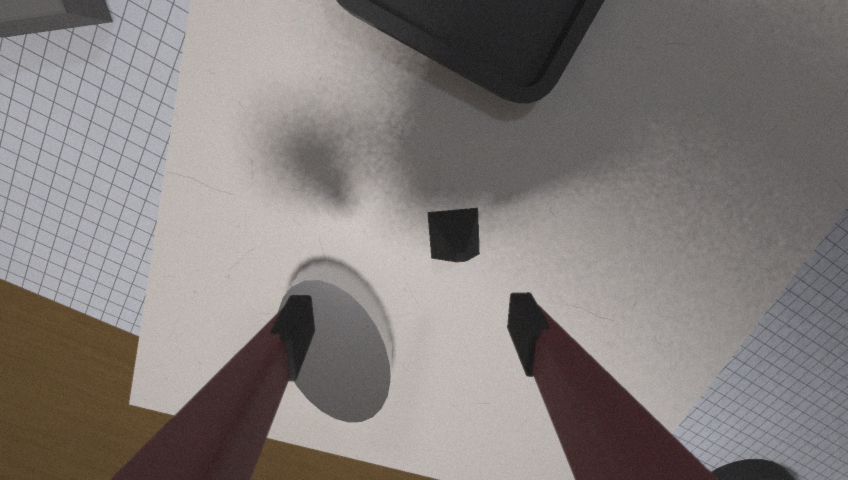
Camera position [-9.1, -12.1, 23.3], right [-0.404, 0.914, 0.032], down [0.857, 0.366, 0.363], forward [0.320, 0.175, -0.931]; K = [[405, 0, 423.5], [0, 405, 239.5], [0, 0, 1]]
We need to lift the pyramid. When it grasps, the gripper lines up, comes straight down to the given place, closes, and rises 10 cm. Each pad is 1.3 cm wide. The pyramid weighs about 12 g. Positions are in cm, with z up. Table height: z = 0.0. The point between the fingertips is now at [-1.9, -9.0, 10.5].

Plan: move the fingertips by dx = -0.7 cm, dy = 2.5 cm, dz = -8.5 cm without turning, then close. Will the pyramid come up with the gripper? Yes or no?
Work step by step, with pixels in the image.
Open fingertips: [393, 238] and [518, 237]
Their height above the table: 2.0 cm
Way in: clear.
The fingers overlap it by 1.6 cm from their tips.
Width at the pads: 1.6 cm
Once gripped, the pads press on it about 20° from head-on.
Weight: about 12 g
Center of mass: [456, 240], 0.4 cm horizontally from the middle of where it's gripped
The pads can hold that.
Answer: Yes

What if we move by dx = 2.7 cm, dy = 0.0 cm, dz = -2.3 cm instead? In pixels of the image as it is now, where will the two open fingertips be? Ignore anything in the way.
[305, 335] and [467, 333]

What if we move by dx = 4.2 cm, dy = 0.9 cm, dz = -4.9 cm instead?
[325, 333] and [463, 331]

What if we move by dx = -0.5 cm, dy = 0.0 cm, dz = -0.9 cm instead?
[322, 291] and [508, 289]

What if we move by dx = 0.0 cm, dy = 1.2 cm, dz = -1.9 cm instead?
[352, 298] and [522, 296]

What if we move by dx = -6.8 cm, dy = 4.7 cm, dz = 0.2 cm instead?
[518, 197] and [731, 196]

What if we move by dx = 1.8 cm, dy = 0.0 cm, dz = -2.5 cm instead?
[313, 316] and [475, 314]

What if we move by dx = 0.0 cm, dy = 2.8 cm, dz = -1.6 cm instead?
[387, 315] and [558, 313]

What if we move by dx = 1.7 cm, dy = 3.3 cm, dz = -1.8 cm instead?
[382, 348] and [546, 346]
